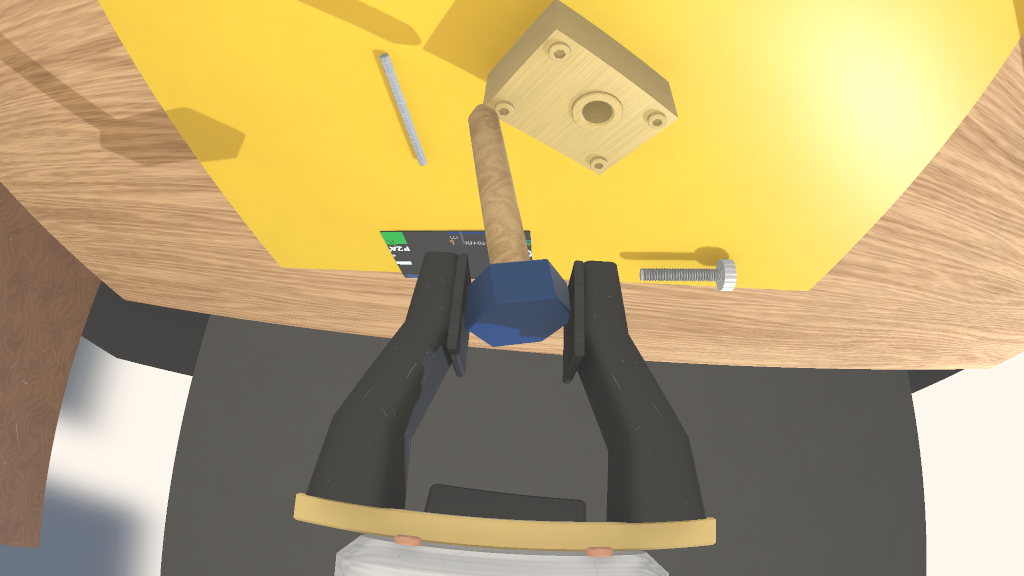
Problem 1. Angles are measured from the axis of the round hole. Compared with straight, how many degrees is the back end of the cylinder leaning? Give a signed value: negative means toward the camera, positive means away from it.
-3°

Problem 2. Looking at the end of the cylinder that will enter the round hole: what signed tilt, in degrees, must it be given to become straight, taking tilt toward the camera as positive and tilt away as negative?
3°

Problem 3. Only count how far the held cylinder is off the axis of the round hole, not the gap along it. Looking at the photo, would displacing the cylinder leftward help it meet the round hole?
No

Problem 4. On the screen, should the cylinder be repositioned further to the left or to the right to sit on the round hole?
It should be repositioned further to the right.

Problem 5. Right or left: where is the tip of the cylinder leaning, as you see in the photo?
left

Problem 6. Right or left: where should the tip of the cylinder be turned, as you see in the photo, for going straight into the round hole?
right
